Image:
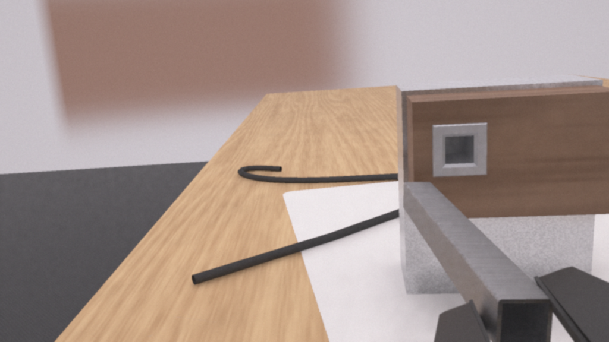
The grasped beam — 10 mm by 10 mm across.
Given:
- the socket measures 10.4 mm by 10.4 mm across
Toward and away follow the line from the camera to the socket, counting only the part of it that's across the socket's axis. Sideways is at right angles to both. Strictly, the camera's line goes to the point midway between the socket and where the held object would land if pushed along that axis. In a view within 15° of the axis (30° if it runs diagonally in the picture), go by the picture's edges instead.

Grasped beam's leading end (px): [417, 195]
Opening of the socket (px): [460, 150]
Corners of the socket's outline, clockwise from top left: [445, 137], [474, 135], [474, 163], [445, 164]
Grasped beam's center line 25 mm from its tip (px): [431, 213]
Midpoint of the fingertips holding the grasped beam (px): [506, 297]
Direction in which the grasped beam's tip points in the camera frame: [0.01, -0.19, 0.98]
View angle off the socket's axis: 15°
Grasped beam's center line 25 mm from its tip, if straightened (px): [425, 216]
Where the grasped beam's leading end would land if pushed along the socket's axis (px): [415, 190]
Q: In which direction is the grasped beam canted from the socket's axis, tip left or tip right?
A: Left
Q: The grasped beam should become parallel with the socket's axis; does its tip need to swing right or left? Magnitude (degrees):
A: 6° right
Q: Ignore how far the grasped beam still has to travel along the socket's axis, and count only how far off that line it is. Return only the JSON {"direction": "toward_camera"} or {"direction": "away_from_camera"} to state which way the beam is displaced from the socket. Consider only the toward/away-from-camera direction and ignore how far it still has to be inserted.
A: {"direction": "away_from_camera"}
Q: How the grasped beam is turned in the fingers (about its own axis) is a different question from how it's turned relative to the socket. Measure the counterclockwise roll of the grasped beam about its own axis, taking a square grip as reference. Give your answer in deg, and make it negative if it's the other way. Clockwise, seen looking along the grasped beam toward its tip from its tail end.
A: -24
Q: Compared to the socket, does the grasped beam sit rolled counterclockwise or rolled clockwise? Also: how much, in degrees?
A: 3° clockwise
